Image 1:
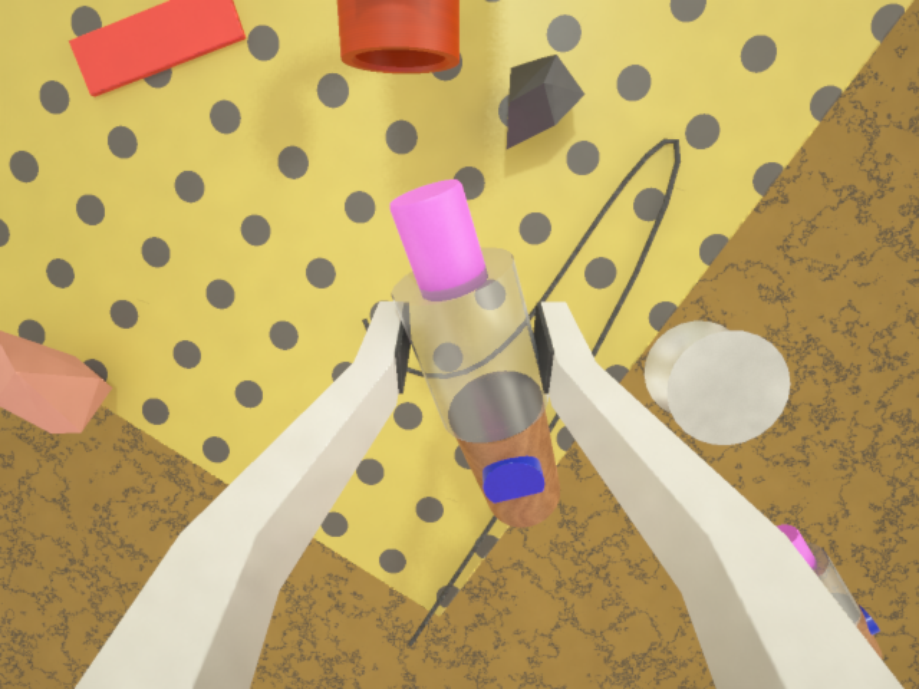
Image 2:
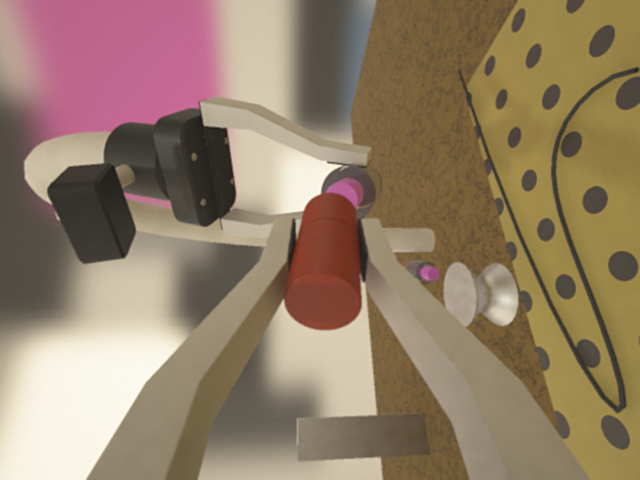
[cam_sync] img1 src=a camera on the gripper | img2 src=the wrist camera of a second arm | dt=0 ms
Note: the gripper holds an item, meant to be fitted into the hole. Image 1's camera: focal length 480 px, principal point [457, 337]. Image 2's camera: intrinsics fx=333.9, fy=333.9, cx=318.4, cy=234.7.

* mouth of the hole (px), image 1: [400, 61]
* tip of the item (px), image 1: [424, 192]
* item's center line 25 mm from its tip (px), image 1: [454, 283]
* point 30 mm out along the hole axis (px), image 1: [405, 204]
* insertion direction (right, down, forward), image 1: [0.00, -0.95, -0.31]
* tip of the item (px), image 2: [341, 199]
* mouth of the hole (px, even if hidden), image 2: [329, 217]
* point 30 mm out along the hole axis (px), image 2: [331, 190]
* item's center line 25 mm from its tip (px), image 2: [348, 193]
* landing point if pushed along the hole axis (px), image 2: [340, 224]
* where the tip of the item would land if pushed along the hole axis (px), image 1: [421, 67]

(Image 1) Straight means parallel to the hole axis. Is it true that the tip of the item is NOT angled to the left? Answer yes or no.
no

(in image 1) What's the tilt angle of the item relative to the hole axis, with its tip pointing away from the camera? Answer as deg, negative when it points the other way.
-9

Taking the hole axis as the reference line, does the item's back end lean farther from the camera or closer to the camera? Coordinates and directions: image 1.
farther

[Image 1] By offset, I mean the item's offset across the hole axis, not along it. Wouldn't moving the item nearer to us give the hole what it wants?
Yes

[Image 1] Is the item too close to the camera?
No.

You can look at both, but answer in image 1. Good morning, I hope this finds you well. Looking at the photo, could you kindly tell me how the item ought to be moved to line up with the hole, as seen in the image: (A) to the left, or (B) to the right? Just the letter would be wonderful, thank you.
A

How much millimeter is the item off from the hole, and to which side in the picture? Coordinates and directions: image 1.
5 mm to the right

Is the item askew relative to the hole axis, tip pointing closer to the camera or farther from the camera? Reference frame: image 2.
closer

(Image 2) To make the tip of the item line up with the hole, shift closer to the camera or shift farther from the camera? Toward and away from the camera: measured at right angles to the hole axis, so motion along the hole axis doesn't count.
closer

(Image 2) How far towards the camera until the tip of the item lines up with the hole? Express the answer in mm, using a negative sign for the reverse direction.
4
